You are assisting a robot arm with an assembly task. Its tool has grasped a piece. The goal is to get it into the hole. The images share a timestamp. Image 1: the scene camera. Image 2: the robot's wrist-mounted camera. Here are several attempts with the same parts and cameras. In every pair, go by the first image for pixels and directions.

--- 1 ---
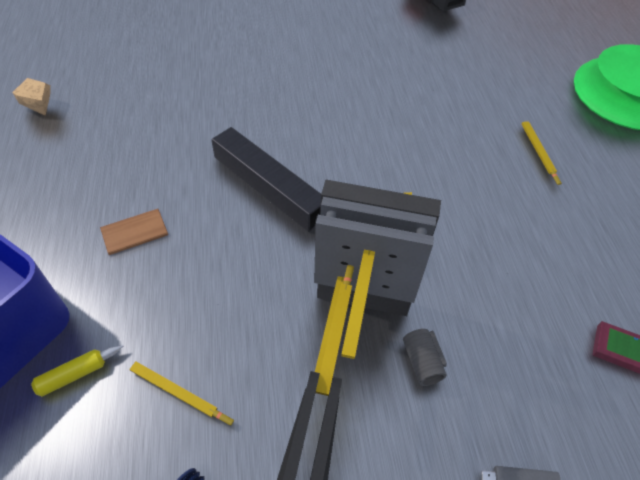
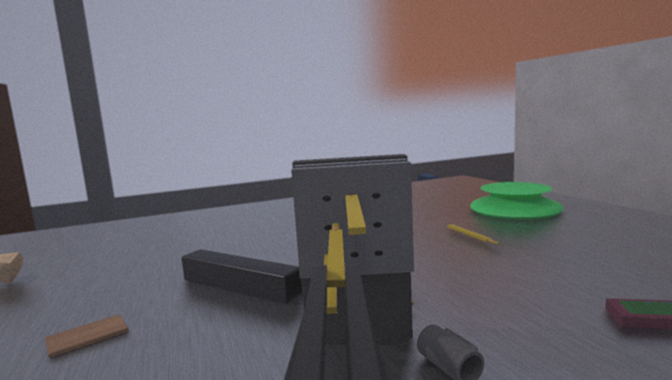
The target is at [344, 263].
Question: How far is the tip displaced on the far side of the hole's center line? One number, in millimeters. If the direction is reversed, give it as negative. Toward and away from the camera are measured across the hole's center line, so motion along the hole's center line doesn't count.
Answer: -1.8
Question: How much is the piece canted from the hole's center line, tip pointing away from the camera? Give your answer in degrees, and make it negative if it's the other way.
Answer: 0.0
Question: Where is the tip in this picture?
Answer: [350, 266]

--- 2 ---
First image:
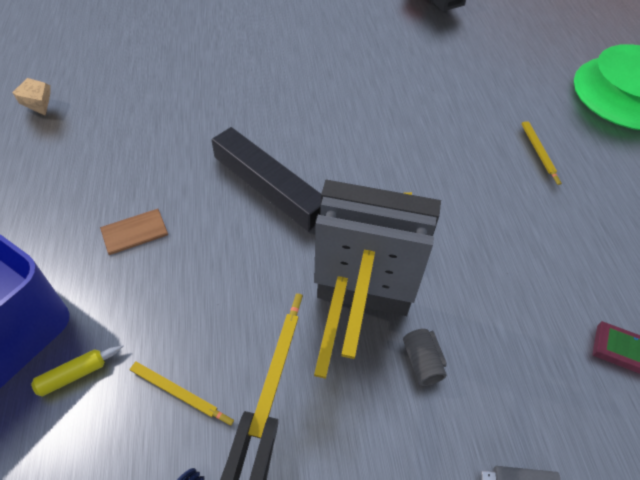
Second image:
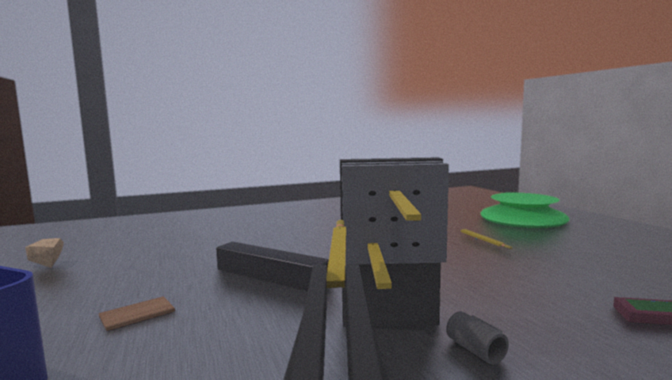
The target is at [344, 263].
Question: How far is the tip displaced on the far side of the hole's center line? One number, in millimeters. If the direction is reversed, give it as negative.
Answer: -3.6
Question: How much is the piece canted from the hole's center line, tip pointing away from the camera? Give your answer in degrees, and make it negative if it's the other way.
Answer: -2.9
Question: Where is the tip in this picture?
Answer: [299, 294]

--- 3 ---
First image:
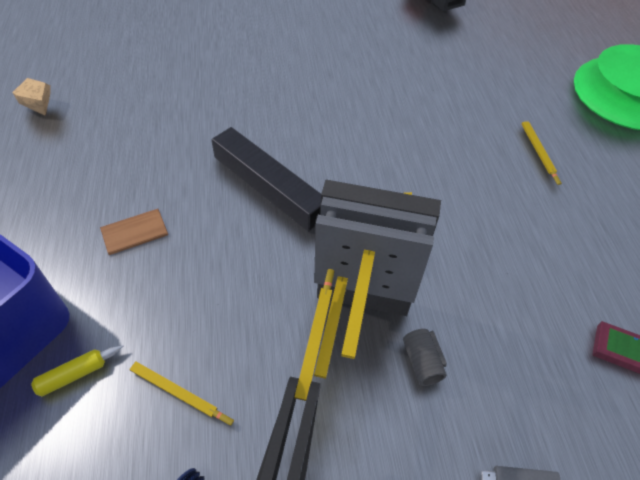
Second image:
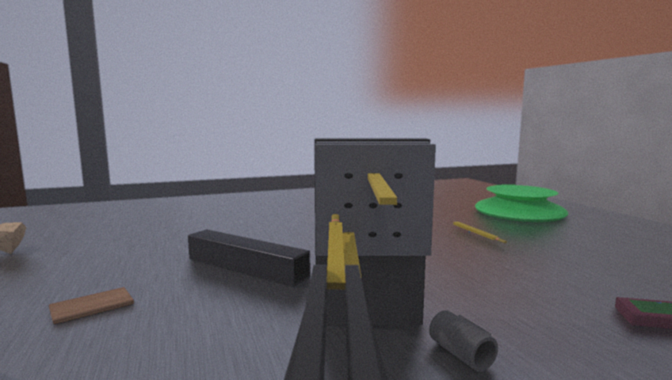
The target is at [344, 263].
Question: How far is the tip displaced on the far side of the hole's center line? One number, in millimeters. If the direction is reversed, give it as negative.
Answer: +4.9
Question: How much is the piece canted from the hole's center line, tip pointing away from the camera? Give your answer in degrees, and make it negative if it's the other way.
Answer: -4.5
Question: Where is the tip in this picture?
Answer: [331, 270]

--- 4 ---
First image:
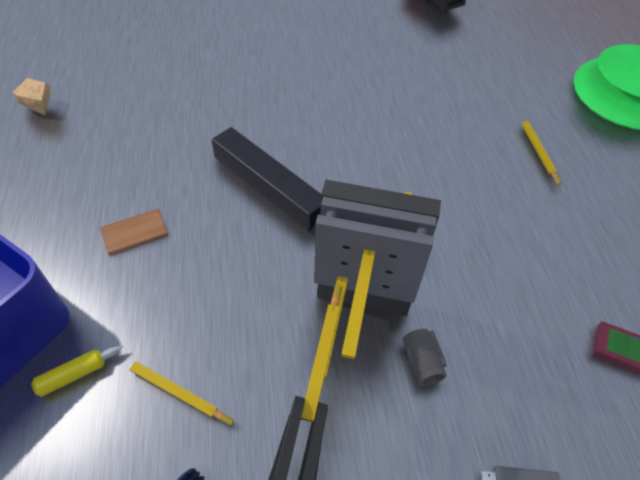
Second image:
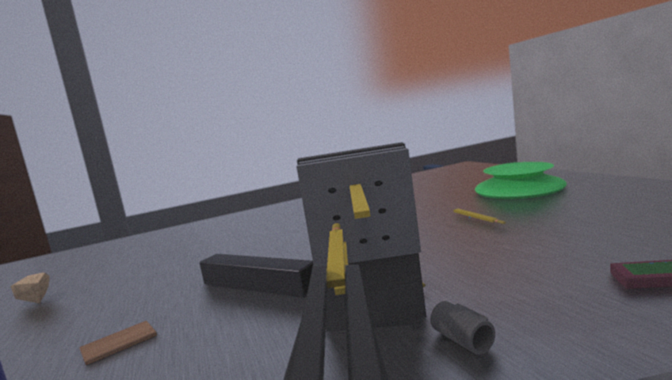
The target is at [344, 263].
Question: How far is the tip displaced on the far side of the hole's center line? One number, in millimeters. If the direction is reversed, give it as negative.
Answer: +0.1
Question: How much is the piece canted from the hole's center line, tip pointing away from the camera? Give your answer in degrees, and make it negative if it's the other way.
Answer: +0.2
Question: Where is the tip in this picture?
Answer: [338, 286]

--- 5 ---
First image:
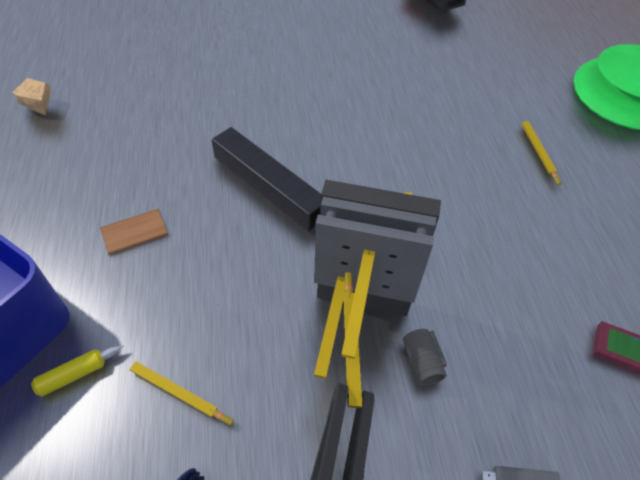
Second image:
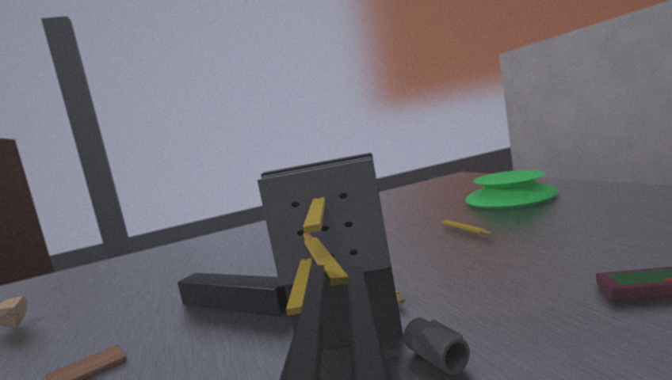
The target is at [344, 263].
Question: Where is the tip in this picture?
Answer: [348, 273]
